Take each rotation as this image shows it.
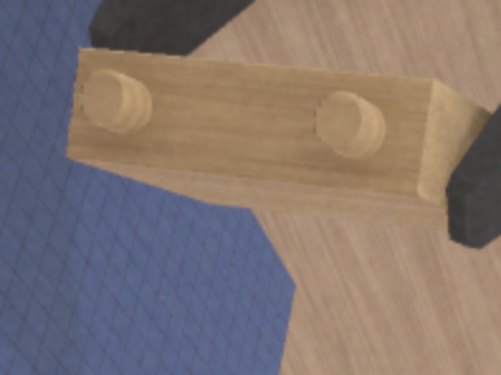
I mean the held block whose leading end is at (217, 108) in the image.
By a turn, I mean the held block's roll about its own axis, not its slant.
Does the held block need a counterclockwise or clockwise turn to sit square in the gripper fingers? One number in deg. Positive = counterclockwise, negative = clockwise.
-14.6

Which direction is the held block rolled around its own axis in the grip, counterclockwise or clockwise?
counterclockwise
